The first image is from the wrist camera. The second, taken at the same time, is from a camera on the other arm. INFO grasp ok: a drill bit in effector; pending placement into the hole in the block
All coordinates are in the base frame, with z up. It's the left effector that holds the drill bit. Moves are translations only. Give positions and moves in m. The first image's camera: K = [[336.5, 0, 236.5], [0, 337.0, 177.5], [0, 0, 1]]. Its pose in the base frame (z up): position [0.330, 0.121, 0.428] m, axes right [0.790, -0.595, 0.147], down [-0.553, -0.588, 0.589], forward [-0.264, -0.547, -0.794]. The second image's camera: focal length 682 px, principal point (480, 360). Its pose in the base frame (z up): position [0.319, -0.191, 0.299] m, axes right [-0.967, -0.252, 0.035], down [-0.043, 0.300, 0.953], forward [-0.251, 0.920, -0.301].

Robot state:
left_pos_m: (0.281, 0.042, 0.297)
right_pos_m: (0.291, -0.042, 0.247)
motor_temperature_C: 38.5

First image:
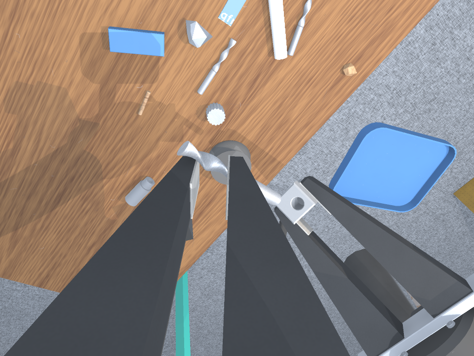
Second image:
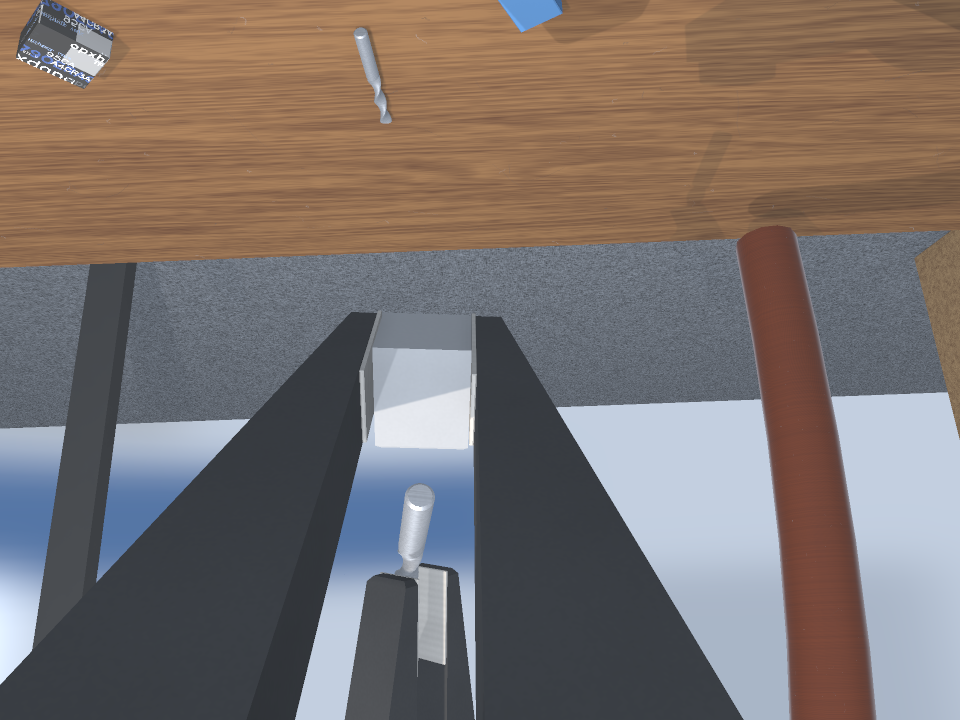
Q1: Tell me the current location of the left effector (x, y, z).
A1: (0.281, 0.042, 0.297)

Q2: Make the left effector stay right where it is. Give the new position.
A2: (0.281, 0.042, 0.297)
